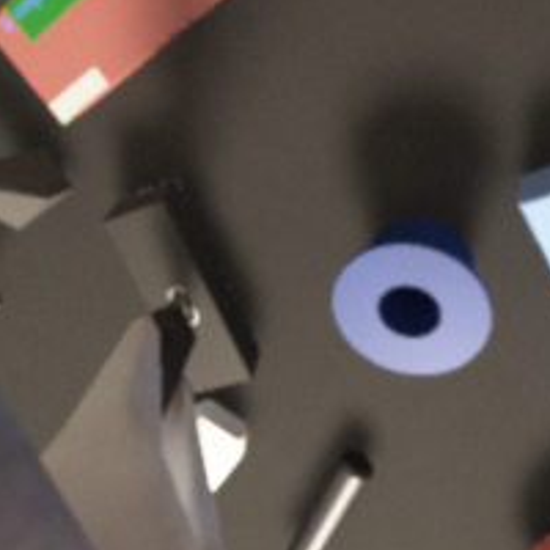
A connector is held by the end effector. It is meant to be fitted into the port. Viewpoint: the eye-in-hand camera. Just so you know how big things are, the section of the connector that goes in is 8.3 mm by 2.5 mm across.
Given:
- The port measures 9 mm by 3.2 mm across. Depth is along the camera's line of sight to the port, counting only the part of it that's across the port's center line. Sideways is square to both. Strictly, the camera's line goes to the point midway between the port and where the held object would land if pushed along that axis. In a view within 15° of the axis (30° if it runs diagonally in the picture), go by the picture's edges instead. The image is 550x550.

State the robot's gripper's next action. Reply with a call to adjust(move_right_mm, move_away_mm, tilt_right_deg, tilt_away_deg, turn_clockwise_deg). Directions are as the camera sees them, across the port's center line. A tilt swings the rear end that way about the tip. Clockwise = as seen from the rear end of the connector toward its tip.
adjust(-0.1, 0.1, 0, 0, 0)
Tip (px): (182, 309)
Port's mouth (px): (183, 305)
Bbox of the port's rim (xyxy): [172, 289, 195, 321]
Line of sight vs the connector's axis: 35 deg
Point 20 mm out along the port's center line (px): (160, 355)
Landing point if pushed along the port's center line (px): (184, 305)
